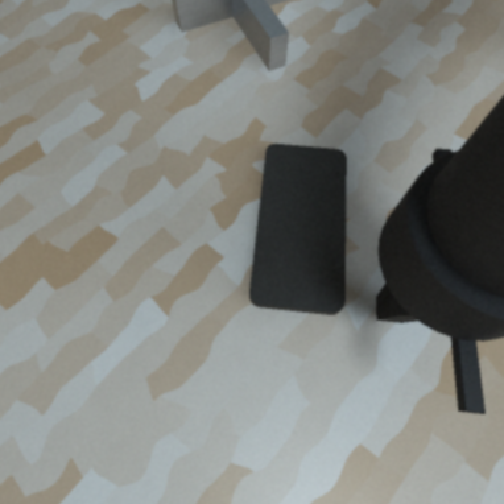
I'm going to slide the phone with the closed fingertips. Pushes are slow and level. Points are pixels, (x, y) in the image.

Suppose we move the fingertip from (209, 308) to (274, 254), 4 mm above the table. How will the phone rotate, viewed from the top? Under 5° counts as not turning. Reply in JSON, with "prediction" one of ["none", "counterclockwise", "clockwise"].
{"prediction": "counterclockwise"}
